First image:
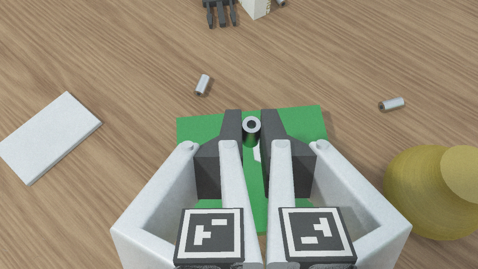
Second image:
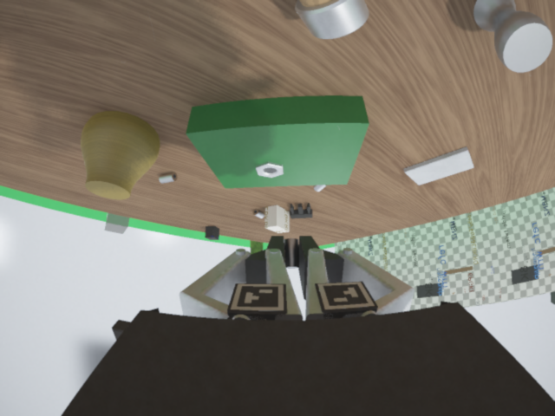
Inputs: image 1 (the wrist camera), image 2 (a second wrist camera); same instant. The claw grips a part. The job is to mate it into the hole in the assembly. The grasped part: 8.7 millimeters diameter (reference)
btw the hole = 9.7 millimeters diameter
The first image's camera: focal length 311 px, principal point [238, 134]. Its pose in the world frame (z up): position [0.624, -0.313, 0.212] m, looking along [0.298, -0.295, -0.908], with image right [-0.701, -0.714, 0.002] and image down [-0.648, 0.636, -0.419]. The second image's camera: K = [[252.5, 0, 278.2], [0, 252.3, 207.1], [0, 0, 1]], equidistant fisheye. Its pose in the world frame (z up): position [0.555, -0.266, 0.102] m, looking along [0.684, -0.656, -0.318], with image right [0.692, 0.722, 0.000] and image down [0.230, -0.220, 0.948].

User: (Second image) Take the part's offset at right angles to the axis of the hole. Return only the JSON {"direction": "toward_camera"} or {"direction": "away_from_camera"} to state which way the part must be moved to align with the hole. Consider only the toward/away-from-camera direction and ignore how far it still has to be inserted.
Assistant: {"direction": "away_from_camera"}

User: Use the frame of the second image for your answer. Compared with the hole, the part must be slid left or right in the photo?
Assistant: Left

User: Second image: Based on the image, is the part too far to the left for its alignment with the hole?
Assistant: No

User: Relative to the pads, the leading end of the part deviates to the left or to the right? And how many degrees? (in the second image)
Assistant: 0°

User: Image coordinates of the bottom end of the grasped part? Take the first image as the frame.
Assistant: [250, 139]

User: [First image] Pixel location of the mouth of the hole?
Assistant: [267, 150]

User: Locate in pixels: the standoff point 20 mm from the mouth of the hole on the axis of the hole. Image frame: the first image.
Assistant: [270, 137]

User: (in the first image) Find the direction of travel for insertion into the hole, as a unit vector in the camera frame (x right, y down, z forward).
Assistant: [0.00, 0.42, 0.91]

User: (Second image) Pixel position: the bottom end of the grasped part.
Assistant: [291, 239]

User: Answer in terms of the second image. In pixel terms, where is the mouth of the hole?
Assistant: [269, 171]

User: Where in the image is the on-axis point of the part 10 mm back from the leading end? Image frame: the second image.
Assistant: [291, 256]

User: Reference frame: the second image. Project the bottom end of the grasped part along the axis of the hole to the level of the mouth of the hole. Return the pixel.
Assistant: [289, 161]

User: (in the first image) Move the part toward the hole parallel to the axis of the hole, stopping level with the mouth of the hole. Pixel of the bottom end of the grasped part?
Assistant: [247, 172]

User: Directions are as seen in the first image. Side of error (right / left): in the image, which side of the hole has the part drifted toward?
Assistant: Left
